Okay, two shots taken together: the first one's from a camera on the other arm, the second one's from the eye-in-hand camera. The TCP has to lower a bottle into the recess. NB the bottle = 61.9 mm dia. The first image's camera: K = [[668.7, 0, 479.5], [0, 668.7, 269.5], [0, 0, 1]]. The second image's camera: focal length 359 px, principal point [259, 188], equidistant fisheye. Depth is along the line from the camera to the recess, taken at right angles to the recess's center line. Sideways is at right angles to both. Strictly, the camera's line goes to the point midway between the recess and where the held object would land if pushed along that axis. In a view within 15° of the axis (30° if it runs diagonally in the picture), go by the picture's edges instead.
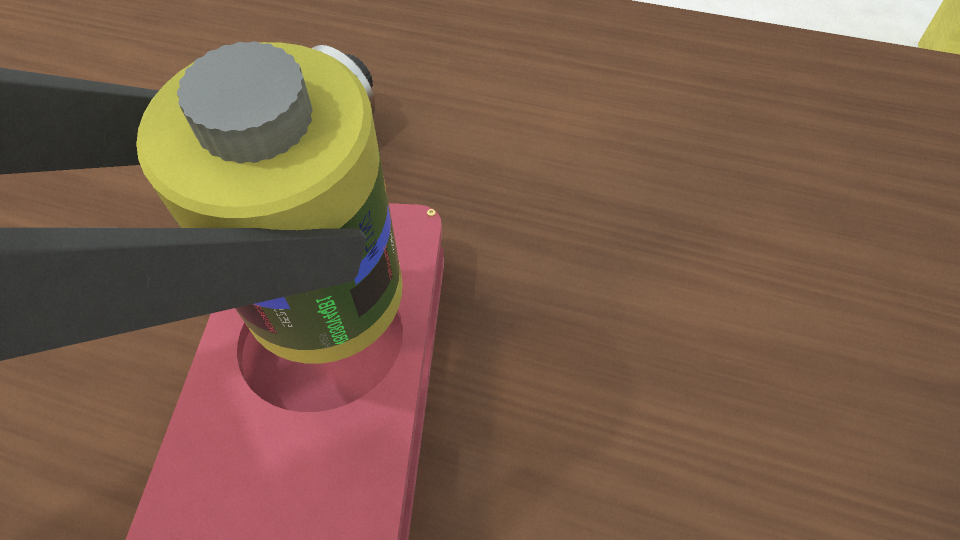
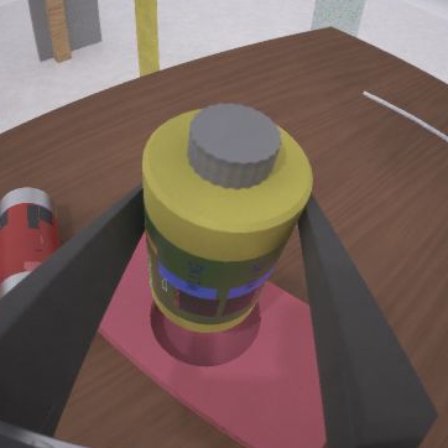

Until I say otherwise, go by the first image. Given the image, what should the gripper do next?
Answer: Tilt the bottle's rear end 2.1° to the right and 7.1° away from the viewer, pivoting on its leading end. Shift the bottle 6.9 mm to the left. Then guide it straight in.
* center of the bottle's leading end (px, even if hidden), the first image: [324, 292]
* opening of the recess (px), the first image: [320, 336]
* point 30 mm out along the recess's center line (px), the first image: [305, 295]
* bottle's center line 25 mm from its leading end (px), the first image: [310, 259]
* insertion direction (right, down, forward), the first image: [0.00, 0.61, 0.79]
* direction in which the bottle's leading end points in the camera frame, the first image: [-0.01, 0.50, 0.87]
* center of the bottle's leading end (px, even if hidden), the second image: [204, 282]
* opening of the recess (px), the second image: [205, 313]
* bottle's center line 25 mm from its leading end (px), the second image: [209, 260]
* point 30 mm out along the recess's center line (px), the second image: [203, 291]
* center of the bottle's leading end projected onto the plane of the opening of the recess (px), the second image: [206, 304]
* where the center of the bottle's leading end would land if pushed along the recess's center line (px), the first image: [336, 329]
